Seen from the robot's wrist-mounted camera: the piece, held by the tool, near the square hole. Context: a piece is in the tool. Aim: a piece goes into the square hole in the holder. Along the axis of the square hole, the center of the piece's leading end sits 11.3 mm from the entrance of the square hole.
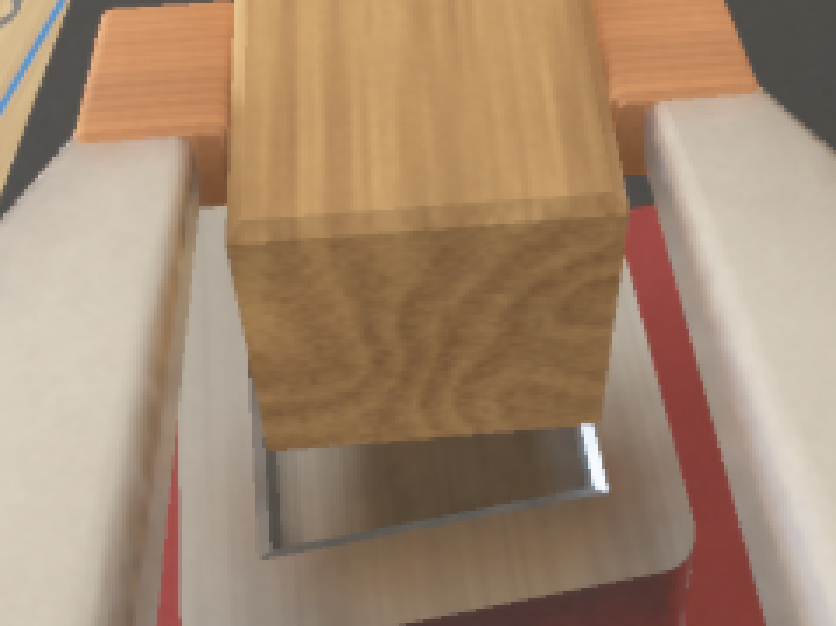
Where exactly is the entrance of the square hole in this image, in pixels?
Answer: (410, 347)
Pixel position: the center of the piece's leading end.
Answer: (424, 279)
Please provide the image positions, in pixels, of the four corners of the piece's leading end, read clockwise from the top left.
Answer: (284, 160), (545, 141), (584, 416), (282, 442)
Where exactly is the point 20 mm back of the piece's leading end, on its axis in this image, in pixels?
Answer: (420, 164)
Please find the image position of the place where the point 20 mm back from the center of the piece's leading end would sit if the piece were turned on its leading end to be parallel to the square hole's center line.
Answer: (406, 165)
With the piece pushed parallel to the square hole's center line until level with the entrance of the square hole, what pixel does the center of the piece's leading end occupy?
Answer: (432, 335)
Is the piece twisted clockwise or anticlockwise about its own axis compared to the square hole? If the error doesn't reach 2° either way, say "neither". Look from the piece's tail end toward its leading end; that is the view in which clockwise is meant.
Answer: clockwise
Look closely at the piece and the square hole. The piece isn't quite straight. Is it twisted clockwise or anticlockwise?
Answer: clockwise
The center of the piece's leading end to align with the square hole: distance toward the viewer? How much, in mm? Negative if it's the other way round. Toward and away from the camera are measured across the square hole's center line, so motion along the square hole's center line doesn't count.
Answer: +0.7
